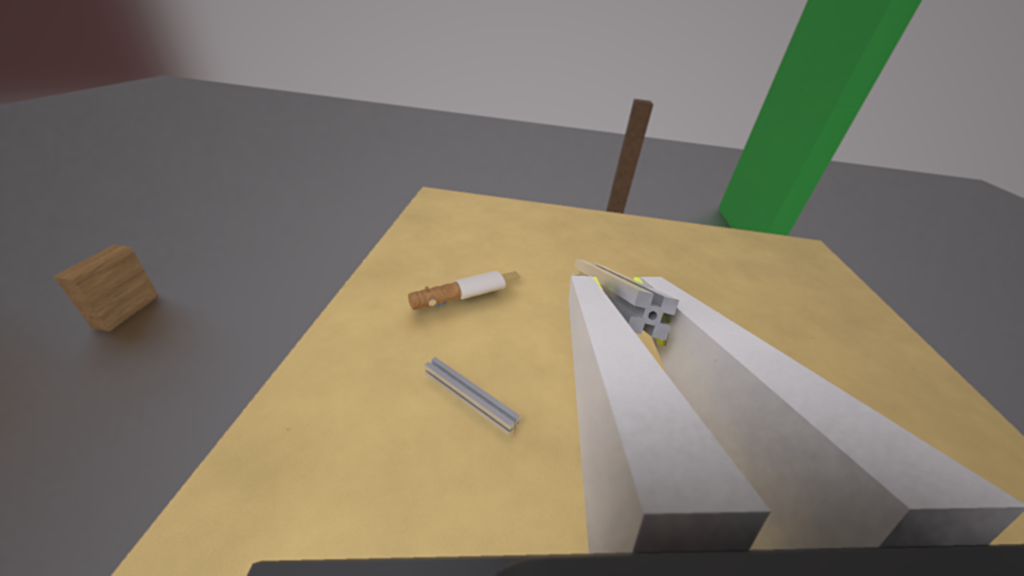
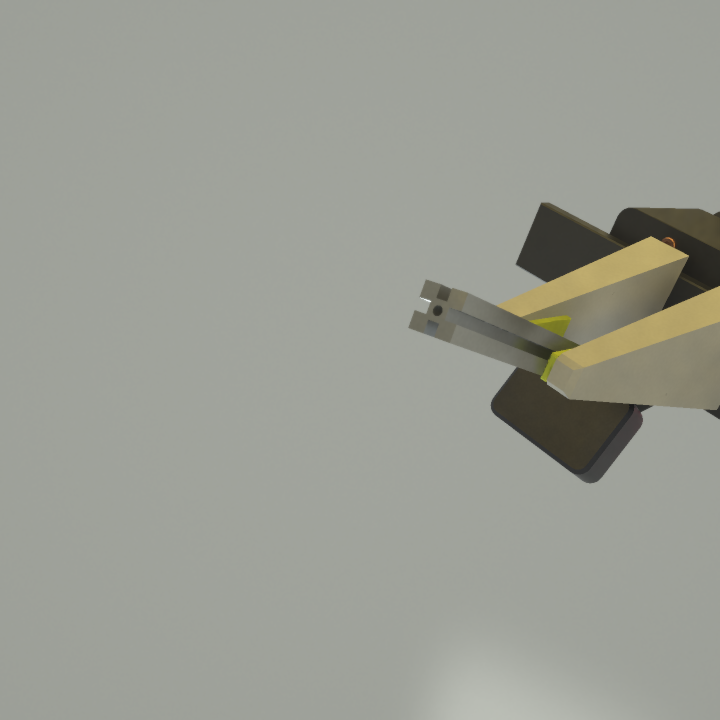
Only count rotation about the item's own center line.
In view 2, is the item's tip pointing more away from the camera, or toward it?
toward
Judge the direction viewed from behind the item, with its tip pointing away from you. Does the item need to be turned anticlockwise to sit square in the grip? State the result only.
yes
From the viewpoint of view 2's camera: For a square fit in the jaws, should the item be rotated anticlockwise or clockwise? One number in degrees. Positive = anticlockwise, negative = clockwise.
-13
